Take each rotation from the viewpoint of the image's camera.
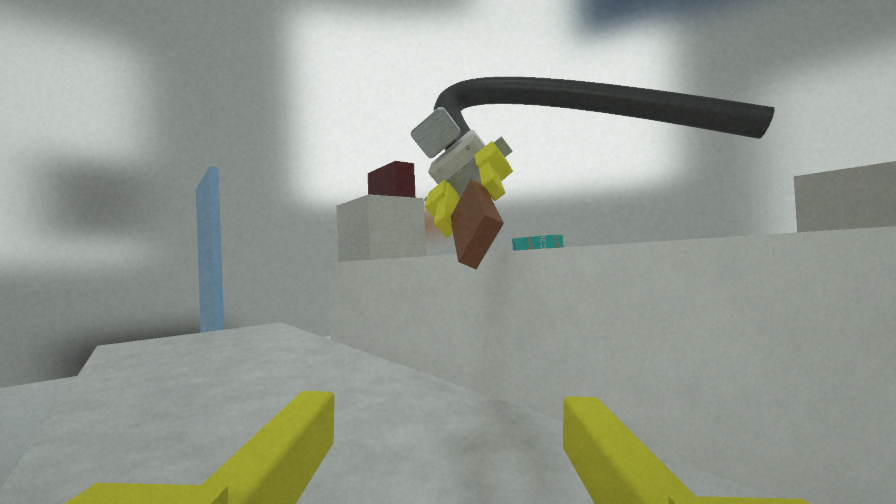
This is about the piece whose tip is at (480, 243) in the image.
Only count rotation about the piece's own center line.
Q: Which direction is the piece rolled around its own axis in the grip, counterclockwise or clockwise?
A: counterclockwise
